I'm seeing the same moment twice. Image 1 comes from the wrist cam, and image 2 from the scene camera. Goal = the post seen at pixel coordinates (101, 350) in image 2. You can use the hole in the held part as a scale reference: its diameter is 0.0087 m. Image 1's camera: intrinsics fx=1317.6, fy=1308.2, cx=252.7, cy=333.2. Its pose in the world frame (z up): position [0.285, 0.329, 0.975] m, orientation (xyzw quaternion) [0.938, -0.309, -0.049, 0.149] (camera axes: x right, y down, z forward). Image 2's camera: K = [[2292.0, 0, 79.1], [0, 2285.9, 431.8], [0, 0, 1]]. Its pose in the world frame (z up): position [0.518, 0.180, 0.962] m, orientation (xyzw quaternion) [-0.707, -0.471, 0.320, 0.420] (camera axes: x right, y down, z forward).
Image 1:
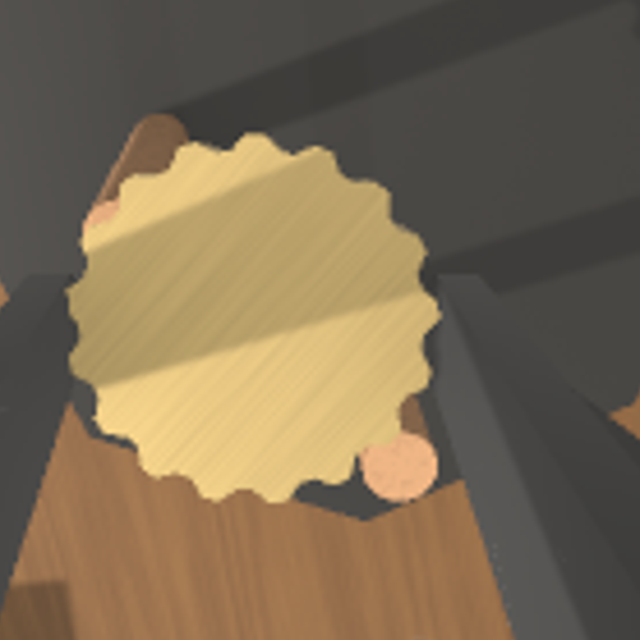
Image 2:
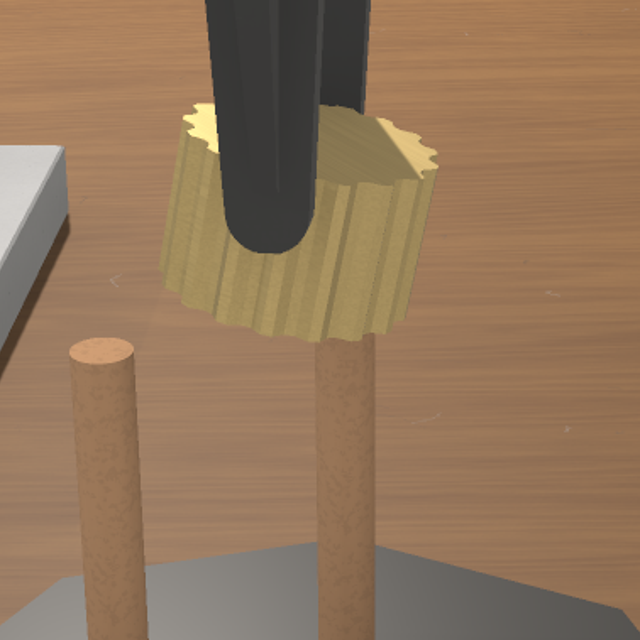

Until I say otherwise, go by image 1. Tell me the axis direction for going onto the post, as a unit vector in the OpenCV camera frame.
[0.00, -0.31, 0.95]
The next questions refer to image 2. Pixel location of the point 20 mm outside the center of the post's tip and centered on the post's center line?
(92, 206)
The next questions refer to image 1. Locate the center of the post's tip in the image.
(400, 467)
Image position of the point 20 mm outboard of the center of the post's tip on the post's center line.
(421, 549)
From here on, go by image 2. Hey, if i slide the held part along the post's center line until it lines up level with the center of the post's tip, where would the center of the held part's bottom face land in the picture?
(282, 312)
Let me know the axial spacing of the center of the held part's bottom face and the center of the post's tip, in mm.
3.3 mm
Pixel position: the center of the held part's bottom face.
(282, 289)
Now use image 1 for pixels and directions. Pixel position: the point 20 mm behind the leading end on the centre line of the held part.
(250, 320)
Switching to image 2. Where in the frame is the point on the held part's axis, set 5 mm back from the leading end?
(289, 254)
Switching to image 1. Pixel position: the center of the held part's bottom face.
(261, 298)
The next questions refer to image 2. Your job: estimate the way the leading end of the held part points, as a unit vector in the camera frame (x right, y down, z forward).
[-0.14, 0.89, 0.44]
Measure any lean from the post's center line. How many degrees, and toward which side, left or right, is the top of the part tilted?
11 degrees, right
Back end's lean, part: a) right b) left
a
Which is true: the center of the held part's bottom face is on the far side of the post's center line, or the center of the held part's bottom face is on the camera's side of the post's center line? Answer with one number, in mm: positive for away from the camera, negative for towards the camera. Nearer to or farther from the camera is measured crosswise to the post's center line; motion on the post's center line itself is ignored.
+10.0
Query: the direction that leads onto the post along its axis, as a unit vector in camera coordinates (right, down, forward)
[0.06, 0.89, 0.44]
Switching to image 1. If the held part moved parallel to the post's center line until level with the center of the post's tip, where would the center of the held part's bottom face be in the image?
(260, 289)
